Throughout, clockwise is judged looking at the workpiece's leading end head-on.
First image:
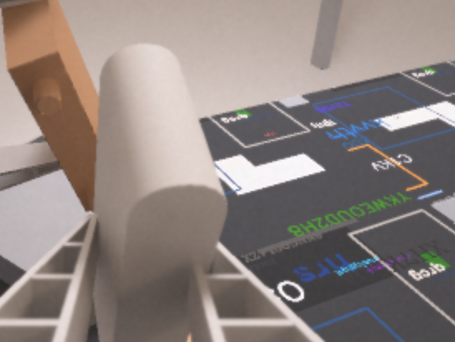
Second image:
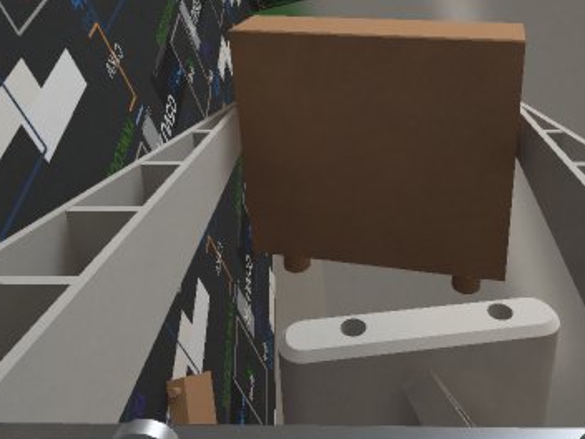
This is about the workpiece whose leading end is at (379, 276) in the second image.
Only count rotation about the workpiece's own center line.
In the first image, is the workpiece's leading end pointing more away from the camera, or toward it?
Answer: Toward
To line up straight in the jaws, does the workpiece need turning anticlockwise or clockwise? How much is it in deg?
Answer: 11 degrees clockwise
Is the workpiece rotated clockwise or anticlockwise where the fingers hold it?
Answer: Anticlockwise
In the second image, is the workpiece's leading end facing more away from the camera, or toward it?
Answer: Away
